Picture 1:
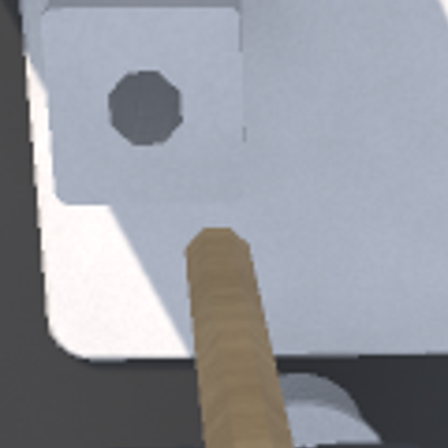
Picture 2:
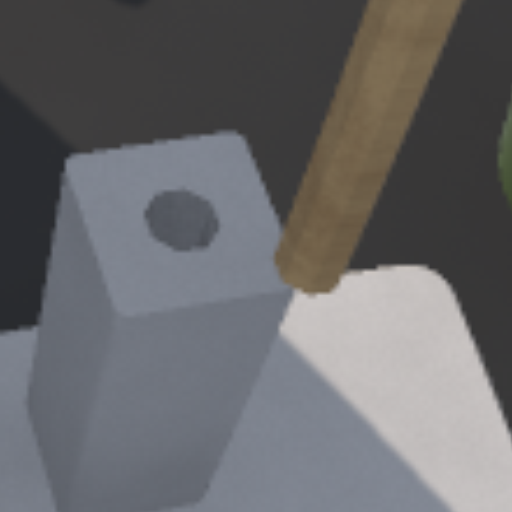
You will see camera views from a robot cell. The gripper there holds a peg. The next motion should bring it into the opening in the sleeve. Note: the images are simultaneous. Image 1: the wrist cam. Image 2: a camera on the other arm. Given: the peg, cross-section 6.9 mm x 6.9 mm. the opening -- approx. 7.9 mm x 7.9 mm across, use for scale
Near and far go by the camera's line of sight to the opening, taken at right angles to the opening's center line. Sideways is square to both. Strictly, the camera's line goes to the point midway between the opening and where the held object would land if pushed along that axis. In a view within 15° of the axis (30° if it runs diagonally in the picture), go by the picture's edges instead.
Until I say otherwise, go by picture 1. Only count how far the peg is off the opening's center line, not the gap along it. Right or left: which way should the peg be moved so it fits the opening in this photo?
left
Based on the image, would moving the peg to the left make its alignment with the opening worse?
No
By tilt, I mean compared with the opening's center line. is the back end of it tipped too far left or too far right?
right
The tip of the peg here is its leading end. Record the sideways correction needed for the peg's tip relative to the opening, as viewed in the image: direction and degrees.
Right, 3°
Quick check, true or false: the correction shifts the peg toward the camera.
True
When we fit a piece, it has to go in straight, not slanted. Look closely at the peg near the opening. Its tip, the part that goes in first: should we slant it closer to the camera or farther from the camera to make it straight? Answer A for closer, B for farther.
A
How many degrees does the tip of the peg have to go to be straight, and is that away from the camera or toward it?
5°, toward the camera
